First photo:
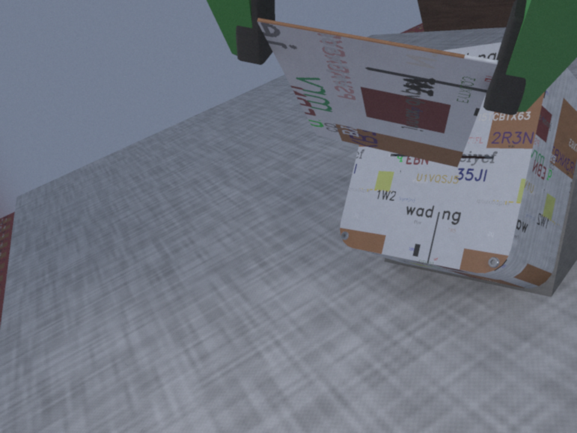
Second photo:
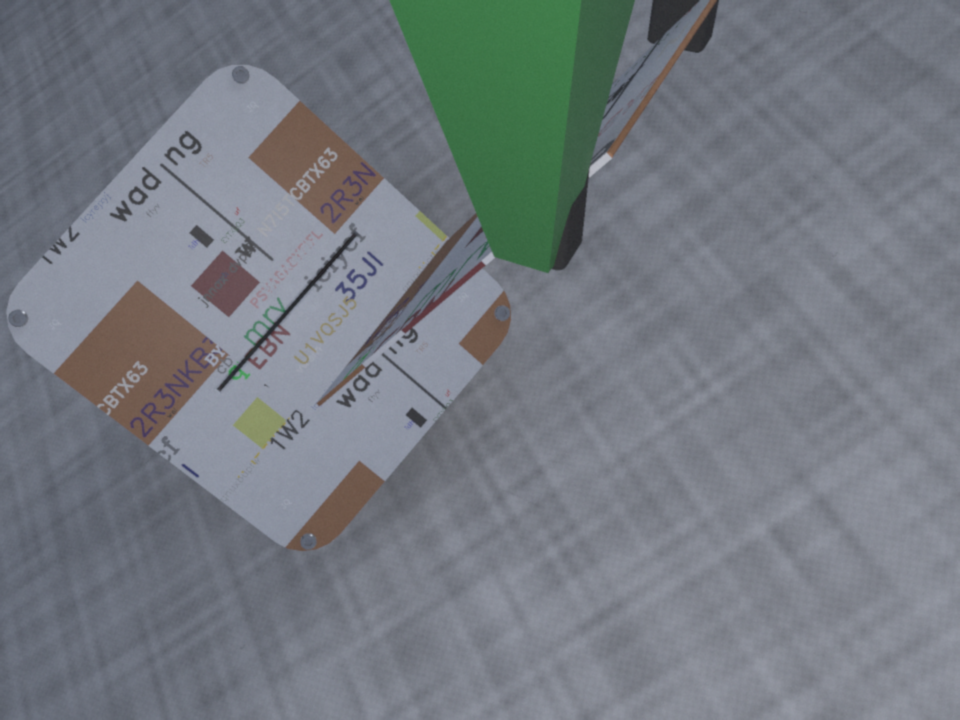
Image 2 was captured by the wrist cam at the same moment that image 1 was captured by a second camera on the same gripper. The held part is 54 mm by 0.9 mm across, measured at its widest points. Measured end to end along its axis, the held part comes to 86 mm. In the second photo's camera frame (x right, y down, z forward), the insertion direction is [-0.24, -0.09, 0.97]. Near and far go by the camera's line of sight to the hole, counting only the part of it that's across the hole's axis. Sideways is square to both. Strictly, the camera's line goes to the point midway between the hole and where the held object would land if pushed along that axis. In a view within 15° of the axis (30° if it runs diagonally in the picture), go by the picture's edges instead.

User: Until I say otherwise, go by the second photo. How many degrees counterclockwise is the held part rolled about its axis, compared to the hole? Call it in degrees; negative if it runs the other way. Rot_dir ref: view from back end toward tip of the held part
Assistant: -1.8
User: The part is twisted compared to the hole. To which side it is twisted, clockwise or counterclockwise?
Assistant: Clockwise
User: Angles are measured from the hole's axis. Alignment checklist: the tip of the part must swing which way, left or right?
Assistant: right
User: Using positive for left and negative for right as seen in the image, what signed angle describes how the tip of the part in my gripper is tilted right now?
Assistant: 20.2°
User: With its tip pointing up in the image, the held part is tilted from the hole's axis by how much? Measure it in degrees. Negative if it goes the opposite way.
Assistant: -26.1
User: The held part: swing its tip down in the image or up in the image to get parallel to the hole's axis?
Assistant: Up
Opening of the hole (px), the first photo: x=437, y=155
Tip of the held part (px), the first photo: x=384, y=149
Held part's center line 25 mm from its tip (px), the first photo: x=382, y=128
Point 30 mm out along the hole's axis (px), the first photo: x=400, y=134
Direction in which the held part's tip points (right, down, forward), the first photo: [0.21, 0.16, 0.97]
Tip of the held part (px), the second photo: x=388, y=316
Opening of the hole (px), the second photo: x=287, y=311
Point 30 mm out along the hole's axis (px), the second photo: x=291, y=315
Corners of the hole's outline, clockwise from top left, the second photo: x=351, y=235, x=355, y=238, x=222, y=389, x=219, y=386
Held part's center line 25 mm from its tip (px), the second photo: x=448, y=261
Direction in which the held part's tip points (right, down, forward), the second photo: [-0.53, 0.37, 0.76]
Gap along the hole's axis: 52.9 mm
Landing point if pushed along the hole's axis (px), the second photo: x=360, y=309
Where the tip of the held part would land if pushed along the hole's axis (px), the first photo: x=455, y=186
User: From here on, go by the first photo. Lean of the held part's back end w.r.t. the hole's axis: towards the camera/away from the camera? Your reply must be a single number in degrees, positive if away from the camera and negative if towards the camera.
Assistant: -31.3
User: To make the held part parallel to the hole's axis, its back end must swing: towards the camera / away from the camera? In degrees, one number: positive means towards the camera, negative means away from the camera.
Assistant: -31.3
